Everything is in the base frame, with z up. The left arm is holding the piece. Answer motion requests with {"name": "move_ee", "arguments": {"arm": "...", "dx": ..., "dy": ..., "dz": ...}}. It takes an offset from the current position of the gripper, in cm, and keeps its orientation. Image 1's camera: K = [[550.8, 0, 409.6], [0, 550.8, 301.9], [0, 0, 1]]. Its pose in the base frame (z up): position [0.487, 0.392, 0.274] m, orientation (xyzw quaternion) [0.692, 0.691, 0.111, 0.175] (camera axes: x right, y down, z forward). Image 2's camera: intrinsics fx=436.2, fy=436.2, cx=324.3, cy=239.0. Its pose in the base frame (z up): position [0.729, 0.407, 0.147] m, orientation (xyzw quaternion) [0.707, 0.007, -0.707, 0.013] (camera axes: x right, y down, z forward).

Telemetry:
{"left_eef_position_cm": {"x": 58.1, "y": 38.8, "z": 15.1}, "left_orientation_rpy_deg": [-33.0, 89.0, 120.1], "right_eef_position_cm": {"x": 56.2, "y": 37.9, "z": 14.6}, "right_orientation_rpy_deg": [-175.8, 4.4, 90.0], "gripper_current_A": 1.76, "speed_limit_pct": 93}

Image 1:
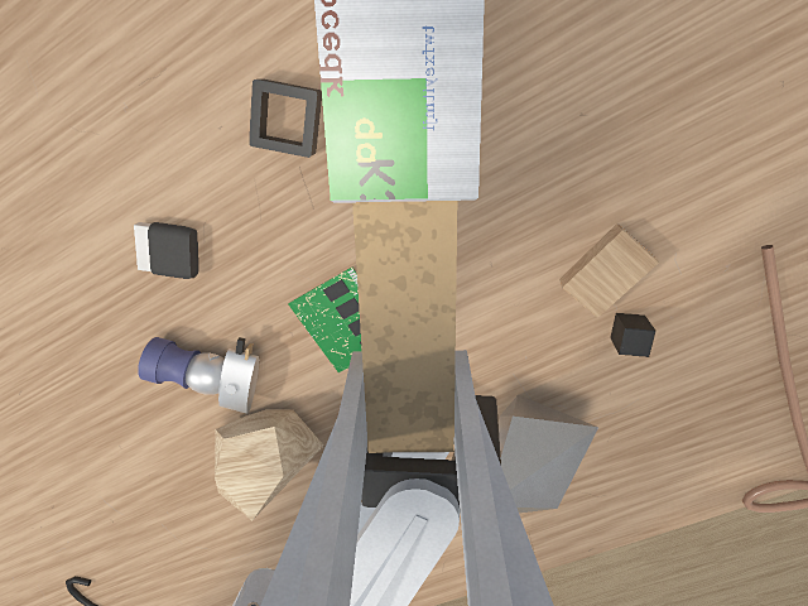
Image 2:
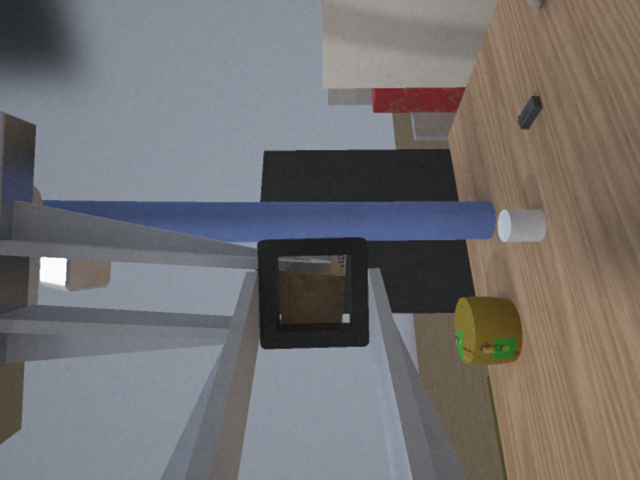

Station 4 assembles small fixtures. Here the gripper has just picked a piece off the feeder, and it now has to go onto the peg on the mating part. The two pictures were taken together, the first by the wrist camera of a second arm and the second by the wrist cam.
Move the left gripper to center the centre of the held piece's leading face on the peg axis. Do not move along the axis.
{"name": "move_ee", "arguments": {"arm": "left", "dx": 0.0, "dy": -0.6, "dz": 0.1}}
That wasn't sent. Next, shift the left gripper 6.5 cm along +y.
{"name": "move_ee", "arguments": {"arm": "left", "dx": 0.0, "dy": 6.5, "dz": 0.0}}
